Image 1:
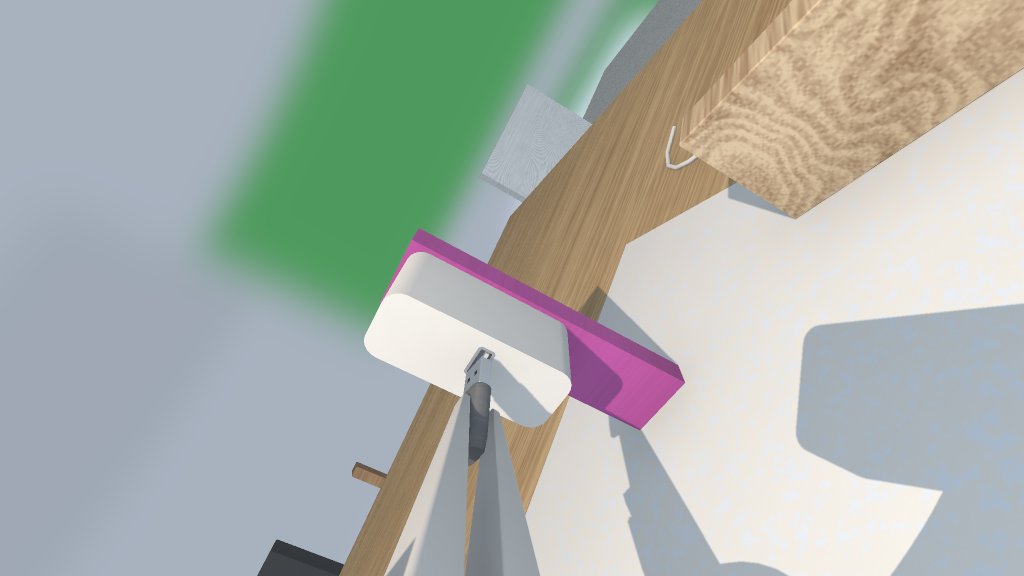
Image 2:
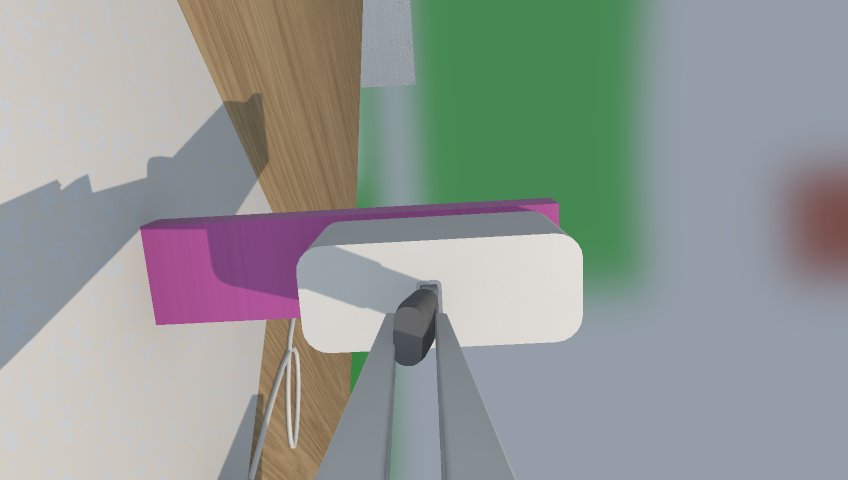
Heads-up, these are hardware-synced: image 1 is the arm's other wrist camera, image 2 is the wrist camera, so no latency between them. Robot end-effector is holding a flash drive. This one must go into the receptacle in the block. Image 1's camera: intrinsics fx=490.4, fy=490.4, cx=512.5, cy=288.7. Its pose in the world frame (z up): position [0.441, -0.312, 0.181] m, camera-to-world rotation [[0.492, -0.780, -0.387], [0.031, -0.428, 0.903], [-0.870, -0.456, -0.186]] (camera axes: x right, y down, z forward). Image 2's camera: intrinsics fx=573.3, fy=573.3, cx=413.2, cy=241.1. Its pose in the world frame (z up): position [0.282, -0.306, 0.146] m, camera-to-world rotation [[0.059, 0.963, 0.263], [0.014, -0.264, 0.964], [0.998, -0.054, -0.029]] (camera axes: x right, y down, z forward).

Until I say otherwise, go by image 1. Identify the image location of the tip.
[478, 366]
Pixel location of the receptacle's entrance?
[479, 363]
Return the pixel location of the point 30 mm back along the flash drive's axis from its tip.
[471, 437]
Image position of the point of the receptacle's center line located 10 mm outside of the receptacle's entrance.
[476, 379]
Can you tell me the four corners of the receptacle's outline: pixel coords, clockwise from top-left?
[481, 348], [492, 354], [477, 376], [466, 371]
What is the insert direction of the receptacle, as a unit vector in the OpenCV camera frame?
[0.06, -0.47, 0.88]
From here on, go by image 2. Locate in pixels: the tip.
[429, 308]
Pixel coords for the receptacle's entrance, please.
[429, 305]
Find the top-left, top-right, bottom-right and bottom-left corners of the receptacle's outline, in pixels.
[419, 284], [437, 283], [439, 325], [422, 326]
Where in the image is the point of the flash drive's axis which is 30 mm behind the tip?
[412, 330]
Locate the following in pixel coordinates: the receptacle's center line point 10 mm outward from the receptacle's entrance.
[430, 317]
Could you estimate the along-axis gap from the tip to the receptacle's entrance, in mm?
3 mm
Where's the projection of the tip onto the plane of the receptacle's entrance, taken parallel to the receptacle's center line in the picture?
[429, 305]
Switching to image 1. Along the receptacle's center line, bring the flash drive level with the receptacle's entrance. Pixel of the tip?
[479, 362]
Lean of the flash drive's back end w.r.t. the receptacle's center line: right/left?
Right
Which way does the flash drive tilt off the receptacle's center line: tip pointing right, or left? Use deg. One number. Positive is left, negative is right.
3.6
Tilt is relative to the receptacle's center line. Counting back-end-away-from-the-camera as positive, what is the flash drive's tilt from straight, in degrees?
12.3 degrees
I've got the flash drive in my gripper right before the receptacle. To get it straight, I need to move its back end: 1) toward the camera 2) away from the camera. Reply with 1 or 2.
1
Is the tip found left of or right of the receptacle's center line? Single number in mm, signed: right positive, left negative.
0
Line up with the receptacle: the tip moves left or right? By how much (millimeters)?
0 mm
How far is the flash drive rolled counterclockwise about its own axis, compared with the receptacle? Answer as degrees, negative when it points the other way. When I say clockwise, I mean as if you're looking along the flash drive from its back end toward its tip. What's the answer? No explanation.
-3.7
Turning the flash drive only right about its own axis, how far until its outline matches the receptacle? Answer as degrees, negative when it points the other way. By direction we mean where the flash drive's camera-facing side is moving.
-3.7
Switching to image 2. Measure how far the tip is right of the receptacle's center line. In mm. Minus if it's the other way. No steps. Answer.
0
